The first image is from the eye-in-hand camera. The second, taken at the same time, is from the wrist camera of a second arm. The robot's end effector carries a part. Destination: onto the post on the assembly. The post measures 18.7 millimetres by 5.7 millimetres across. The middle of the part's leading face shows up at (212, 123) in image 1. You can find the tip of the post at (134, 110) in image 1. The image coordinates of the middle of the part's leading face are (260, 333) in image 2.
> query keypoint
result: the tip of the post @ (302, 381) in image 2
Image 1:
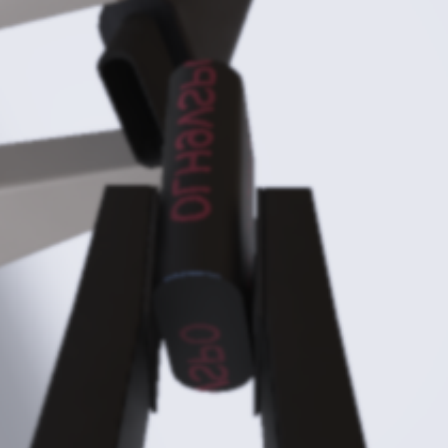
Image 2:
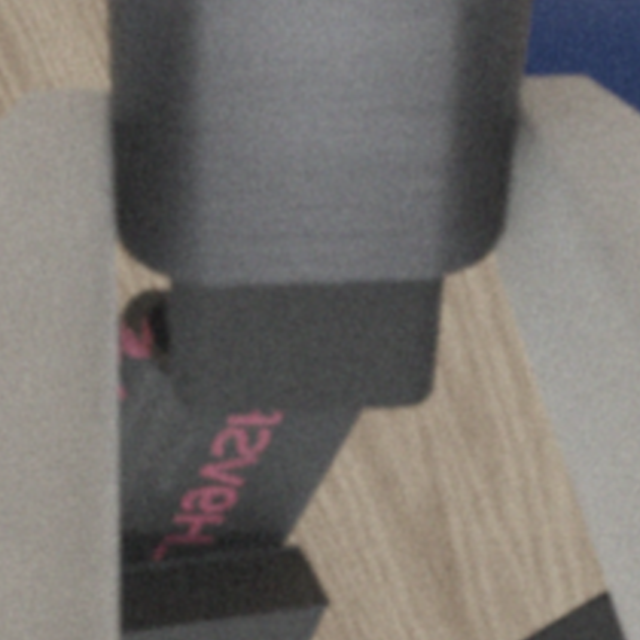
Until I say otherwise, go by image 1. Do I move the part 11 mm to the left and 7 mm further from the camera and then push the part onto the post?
No. Tilt the part's back end 13 degrees to the left and 15 degrees nearer to the camera, pivoting on its leading end. Twist it 15 degrees anticlockwise, as seen from its back end. Then make that move, and slide it straight on.

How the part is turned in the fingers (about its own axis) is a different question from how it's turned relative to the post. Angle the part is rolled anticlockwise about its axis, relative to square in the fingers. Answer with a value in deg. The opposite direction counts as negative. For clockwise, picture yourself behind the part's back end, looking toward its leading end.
+7

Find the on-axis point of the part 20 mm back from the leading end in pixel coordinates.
(208, 239)

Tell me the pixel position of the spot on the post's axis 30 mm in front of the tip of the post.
(82, 215)

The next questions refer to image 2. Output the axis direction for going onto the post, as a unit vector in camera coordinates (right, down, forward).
[-0.01, -0.75, -0.66]

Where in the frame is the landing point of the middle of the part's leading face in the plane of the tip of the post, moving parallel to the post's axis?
(262, 264)

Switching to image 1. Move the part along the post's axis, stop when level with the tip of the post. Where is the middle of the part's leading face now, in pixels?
(220, 100)

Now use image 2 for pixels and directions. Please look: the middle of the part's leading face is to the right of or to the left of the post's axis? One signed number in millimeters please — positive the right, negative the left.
-3

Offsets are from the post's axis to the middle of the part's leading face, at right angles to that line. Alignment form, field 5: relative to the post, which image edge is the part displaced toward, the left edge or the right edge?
Left edge

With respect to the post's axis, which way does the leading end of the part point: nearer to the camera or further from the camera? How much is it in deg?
2 degrees further

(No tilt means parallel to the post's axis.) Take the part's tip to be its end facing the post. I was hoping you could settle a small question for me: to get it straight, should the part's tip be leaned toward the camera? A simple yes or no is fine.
Yes
